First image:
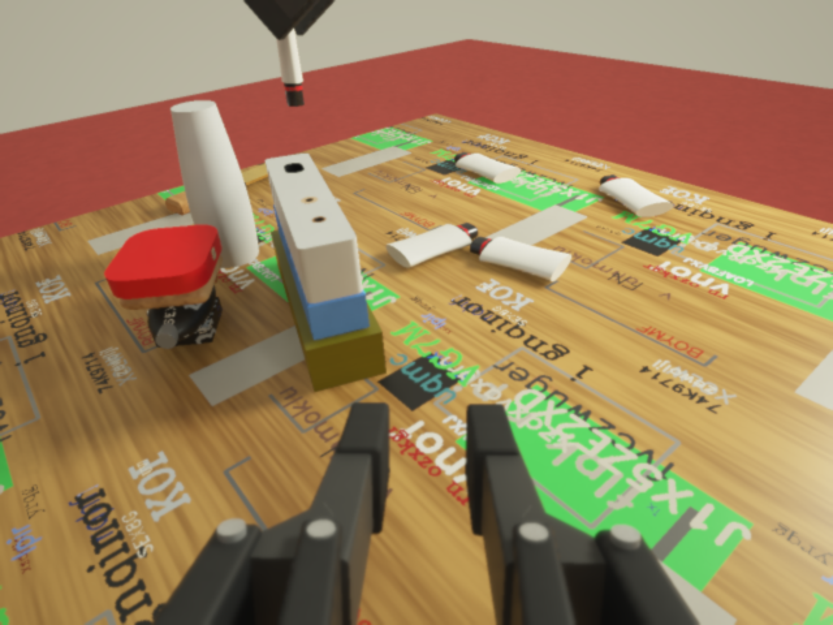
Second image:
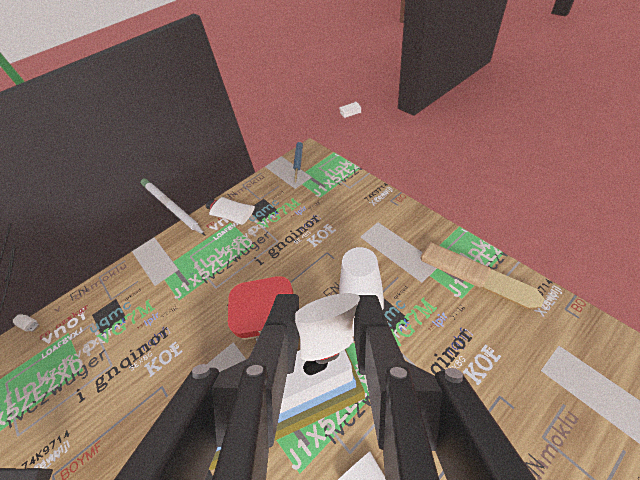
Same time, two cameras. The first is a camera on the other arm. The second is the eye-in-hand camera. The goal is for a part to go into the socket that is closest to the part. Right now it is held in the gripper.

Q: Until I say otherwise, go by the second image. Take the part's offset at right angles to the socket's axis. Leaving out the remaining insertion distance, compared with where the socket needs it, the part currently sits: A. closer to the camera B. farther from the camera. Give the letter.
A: A
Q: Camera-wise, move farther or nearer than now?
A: Farther
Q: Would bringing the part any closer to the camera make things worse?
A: Yes
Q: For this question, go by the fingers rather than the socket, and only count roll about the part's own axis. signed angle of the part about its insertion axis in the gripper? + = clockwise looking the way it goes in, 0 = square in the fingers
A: -20.9°
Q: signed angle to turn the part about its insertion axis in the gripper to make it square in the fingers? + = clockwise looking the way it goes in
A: +20.9°
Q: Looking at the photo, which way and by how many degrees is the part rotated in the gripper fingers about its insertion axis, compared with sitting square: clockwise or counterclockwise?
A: counterclockwise, 20.9°
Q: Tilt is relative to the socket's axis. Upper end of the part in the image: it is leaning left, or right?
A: right
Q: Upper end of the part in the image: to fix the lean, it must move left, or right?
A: left
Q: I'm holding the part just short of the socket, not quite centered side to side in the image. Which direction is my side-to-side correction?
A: Leftward.
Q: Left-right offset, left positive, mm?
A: -8.0 mm
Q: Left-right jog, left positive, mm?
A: 8.0 mm
